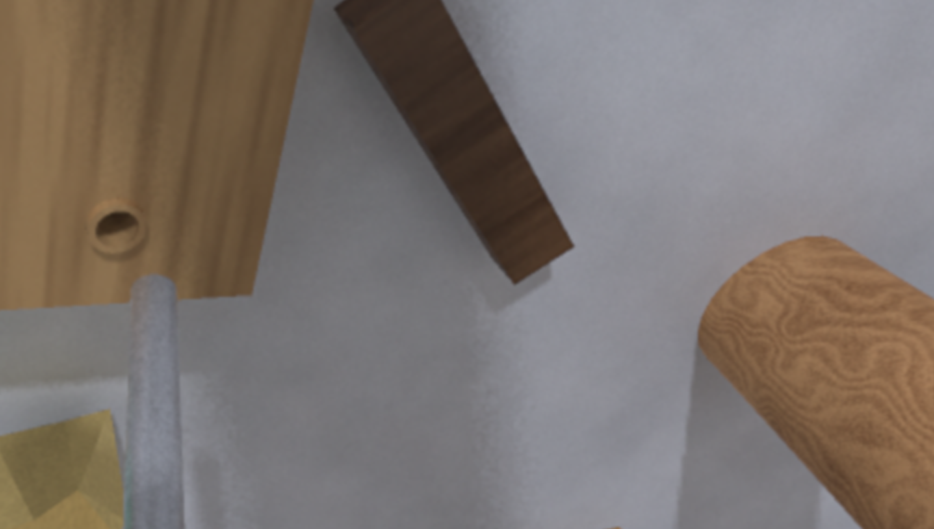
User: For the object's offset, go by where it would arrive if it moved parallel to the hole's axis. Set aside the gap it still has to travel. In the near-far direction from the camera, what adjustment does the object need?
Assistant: Move it farther from the camera.
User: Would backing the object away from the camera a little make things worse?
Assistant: No
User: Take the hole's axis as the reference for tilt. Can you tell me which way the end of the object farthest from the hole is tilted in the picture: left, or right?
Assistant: Left
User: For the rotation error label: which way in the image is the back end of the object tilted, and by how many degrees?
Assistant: Left, 12°
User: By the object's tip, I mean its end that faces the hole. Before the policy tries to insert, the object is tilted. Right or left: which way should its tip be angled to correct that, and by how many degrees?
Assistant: Left, 12 degrees
